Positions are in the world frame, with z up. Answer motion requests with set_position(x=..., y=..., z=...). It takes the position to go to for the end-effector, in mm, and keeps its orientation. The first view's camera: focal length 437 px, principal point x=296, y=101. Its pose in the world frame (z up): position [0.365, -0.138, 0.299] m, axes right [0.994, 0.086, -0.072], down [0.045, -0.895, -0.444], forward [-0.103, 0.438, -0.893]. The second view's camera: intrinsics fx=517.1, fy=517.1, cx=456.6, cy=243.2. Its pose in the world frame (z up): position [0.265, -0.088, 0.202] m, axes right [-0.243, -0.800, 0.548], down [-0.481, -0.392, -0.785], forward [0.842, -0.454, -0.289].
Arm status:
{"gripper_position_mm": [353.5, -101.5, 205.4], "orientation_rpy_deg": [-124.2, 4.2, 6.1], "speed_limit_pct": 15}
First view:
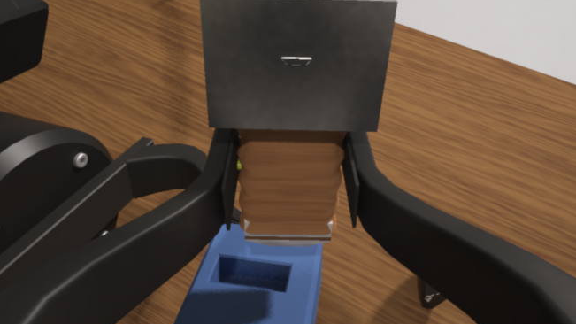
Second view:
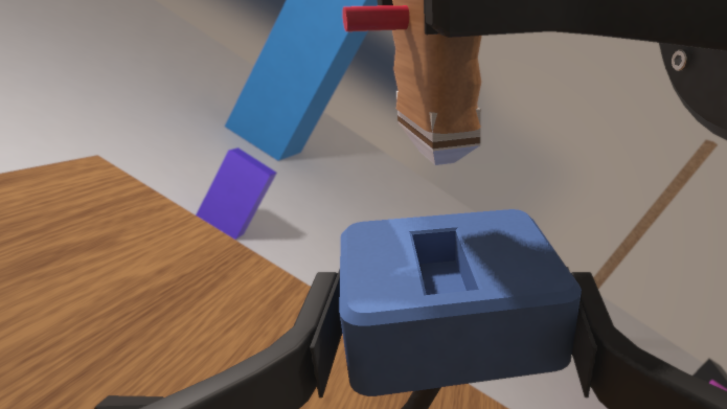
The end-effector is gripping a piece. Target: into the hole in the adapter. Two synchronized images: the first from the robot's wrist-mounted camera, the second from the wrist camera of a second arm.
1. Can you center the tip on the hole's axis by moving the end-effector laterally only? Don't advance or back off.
set_position(x=342.8, y=-100.3, z=204.6)

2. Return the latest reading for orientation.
[-124.2, 4.2, 6.1]
